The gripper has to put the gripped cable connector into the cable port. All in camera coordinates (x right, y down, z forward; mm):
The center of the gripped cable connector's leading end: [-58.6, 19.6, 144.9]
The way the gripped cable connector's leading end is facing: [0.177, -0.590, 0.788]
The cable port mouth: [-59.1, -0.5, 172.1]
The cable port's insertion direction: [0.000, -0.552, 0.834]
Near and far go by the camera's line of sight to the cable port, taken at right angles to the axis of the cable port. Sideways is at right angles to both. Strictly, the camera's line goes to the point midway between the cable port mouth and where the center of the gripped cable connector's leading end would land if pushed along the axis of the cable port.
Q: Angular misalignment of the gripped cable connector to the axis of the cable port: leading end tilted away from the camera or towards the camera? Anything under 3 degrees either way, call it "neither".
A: Towards

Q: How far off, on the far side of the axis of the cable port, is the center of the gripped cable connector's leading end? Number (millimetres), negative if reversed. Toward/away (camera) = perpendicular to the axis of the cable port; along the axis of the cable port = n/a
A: 1.2

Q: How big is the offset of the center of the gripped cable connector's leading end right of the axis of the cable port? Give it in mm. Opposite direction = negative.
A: 1.4

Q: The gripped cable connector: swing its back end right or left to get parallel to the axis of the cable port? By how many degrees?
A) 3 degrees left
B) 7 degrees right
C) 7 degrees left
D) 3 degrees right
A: B
